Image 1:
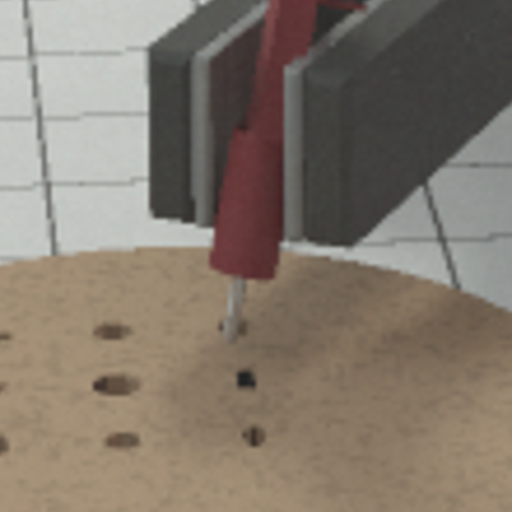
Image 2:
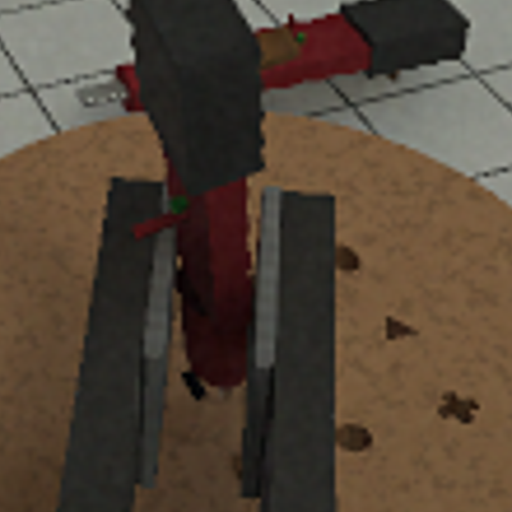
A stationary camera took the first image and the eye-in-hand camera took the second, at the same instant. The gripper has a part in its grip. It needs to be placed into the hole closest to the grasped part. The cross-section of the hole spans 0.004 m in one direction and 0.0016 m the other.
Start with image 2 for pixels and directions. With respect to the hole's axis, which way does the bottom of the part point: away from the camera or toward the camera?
Away

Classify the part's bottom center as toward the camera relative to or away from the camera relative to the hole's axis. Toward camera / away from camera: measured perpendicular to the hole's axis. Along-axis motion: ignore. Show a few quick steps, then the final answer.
Image 2: bottom at (221, 384), hole at (194, 384)
Image 1: bottom at (228, 339), hole at (246, 380)
Let g be the gap along the axis, d the offset away from image 2's camera, and s the offset to the right in image 2
s ≈ 2.6 mm
In image 2 it looks 0.2 mm out along the axis: 0.7 g + 0.72 d - 0.01 s = 0.2
In image 1 it looks 3.6 mm out along the axis: 0.91 g - 0.38 d + 0.17 s = 3.6
Solving: g = 2.6 mm, d = -2.2 mm
So: Toward

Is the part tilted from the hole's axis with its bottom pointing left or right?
Right
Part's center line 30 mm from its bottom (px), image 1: (291, 9)
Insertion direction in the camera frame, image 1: [0.07, 0.90, 0.43]
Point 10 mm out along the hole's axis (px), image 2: (199, 311)
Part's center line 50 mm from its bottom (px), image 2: (194, 62)
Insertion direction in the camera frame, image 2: [0.02, 0.77, 0.63]
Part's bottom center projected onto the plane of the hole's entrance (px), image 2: (219, 403)
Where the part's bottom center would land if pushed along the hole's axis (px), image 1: (228, 366)
